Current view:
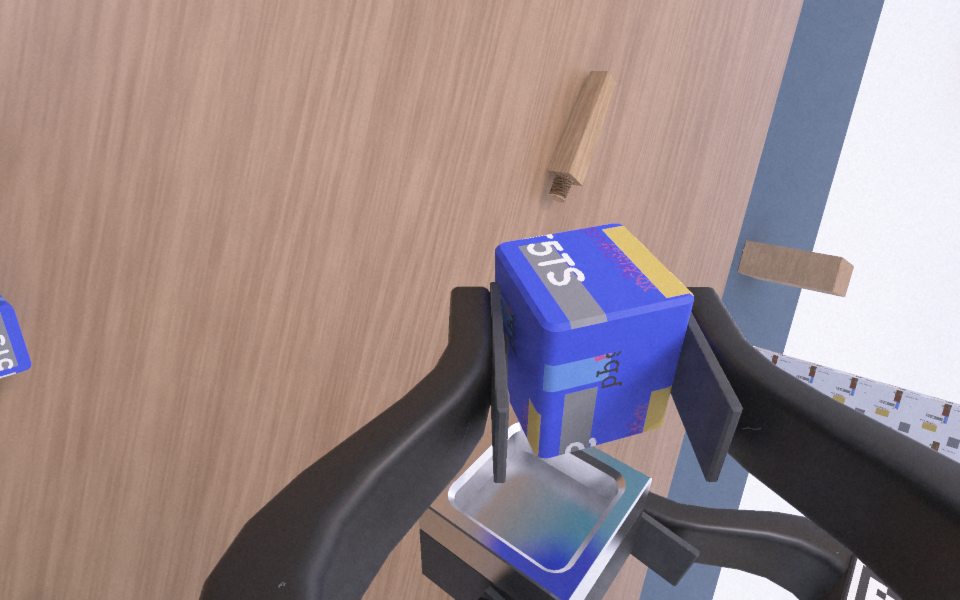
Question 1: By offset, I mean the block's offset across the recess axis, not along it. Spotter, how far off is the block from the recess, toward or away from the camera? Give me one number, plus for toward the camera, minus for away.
-3.0 mm

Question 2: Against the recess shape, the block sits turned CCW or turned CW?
CW

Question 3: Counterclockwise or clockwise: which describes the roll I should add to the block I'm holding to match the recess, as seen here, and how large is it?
Counterclockwise, 35°.

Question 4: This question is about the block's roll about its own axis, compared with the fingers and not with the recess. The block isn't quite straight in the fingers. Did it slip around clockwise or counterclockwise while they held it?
It slipped around counterclockwise, 17 degrees.

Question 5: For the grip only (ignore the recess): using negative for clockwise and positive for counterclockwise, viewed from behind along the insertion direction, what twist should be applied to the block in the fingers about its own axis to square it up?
-17°

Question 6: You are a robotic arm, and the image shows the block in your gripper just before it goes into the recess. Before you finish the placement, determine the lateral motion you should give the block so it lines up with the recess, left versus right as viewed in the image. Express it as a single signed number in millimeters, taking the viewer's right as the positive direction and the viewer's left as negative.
-5.2 mm

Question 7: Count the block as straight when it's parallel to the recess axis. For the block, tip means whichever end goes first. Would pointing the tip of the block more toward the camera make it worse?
No

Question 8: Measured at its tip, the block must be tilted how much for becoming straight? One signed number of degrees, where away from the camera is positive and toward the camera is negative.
-3°
